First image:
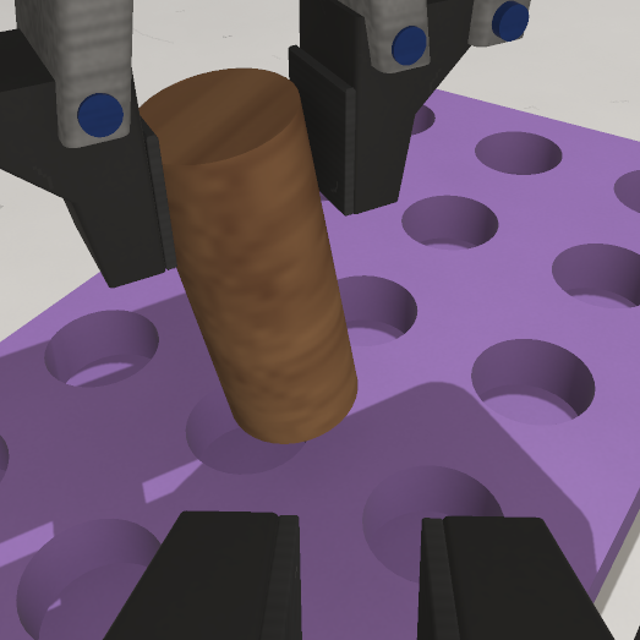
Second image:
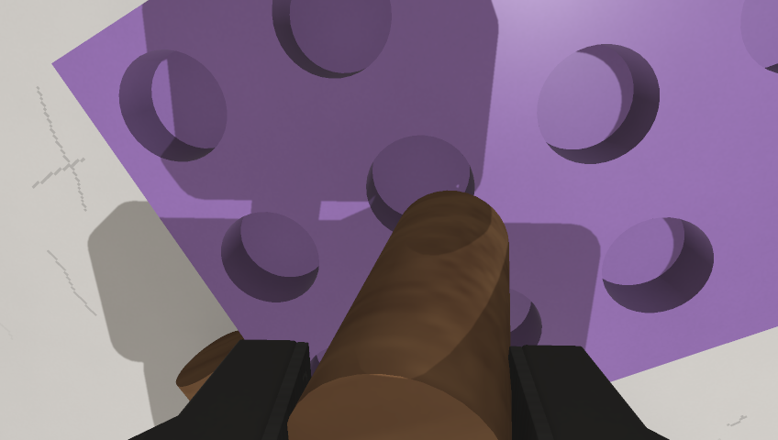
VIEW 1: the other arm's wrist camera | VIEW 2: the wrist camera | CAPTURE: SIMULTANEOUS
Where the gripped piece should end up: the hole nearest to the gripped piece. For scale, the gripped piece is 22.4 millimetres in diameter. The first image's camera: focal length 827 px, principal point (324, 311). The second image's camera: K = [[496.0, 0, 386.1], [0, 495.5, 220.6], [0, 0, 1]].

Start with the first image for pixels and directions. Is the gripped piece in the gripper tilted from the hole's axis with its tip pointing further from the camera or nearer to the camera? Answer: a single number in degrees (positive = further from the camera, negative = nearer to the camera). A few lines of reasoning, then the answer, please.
If it were straight, the gripped piece would be seen about 44° from end-on
It's seen about 41° from end-on
Its tail end leans 44 - 41 = 3° nearer to the camera, so its tip points further from the camera
Answer: 3
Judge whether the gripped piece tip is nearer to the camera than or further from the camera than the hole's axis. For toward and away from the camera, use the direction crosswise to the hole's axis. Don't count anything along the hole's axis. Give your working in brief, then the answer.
The first image: tip at (293, 390), hole at (248, 424)
The second image: tip at (450, 244), hole at (419, 189)
Let g be the gap along the axis, d the offset away from the first image's camera, and s the offset to the right in the first image
s ≈ 8.6 mm
In the first image it looks 4.5 mm out along the axis: 0.67 g + 0.74 d - 0.03 s = 4.5
In the second image it looks 10.6 mm out along the axis: 0.3 g - 0.9 d + 0.31 s = 10.6
Solving: g = 12.3 mm, d = -4.7 mm
Answer: nearer
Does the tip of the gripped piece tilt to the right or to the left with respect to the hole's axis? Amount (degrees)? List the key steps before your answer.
Tip at (293, 390)
50 mm back along its center line: (222, 145)
If it were straight, that would be at (271, 128)
The difference has a component of 50.9 px to the left
At about 7.63 px/mm, that's 50.9 / 7.63 = 6.7 mm
Its tail end leans asin(6.7 / 50) = 8° that way, so its tip points to the right
Answer: 8° right
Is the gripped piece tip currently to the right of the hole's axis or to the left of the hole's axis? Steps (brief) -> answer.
Tip at (293, 390), hole at (248, 424)
Gap along the axis ≈ 12.3 mm
Pushed straight in, it lands at (297, 438)
Its miss has a component of 46.9 px to the right
Scale that way ≈ 5.47 px/mm
Offset = 46.9 / 5.47 = 8.6 mm
Answer: right
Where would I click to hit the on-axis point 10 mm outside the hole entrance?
(243, 386)
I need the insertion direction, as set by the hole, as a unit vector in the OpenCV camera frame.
[0.03, 0.76, 0.65]
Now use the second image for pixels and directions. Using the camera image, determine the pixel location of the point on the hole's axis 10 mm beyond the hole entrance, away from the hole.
(419, 204)
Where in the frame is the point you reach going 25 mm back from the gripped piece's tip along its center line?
(433, 310)
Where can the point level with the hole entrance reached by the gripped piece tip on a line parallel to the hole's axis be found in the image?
(448, 222)
